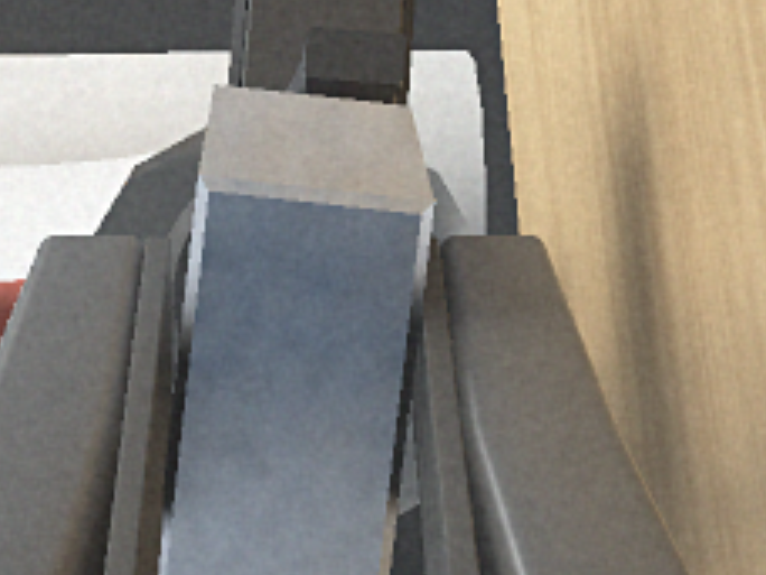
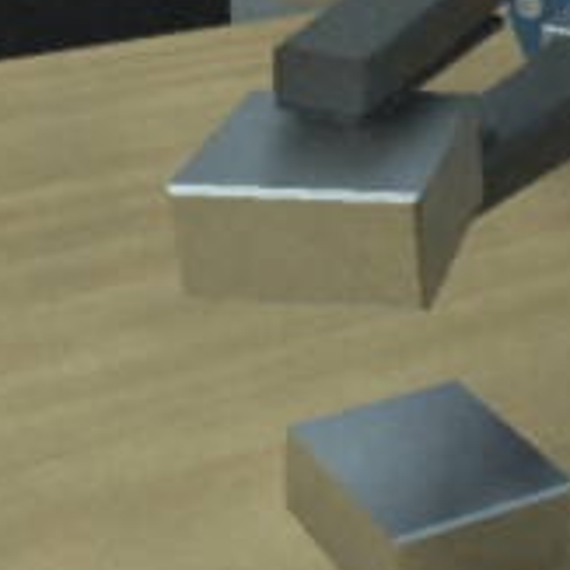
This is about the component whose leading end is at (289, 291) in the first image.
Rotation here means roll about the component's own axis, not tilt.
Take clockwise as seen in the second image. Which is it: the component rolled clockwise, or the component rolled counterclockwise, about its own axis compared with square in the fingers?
Counterclockwise

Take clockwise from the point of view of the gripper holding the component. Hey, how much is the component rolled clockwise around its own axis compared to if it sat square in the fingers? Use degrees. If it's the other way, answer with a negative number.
6

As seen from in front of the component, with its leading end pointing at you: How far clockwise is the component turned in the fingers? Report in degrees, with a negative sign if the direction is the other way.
-6
